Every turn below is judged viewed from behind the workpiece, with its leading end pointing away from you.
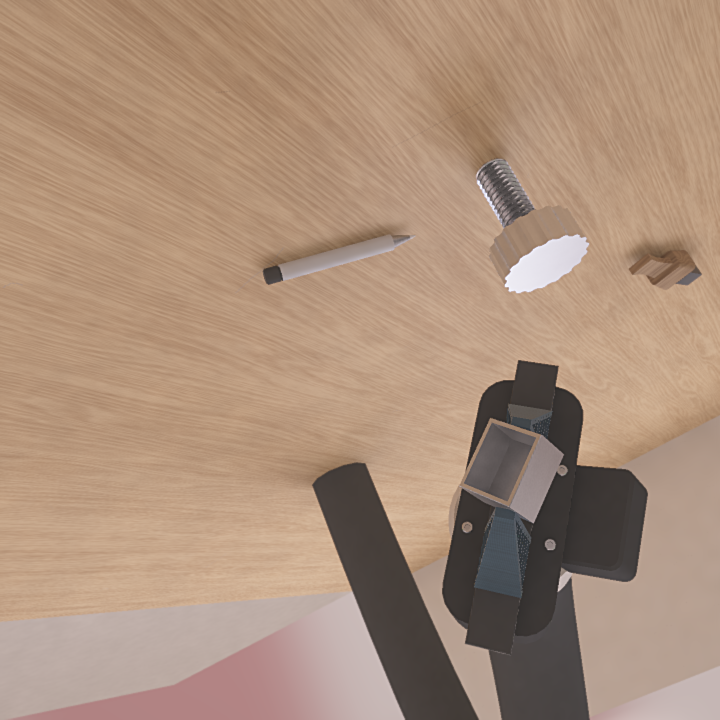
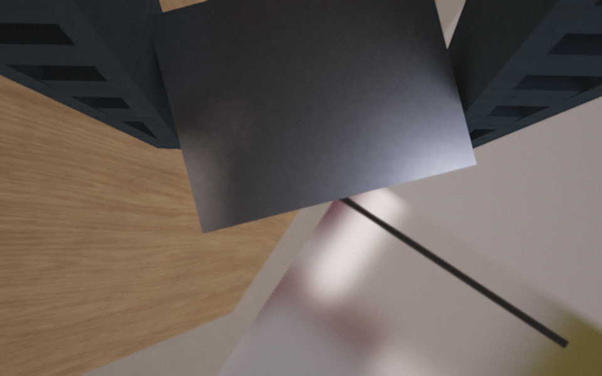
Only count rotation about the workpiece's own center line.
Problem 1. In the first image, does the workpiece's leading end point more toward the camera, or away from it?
Toward
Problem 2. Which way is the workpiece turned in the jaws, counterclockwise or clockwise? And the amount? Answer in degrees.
15.7° counterclockwise
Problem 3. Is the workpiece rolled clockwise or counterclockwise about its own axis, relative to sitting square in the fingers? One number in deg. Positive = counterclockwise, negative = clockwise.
15.7
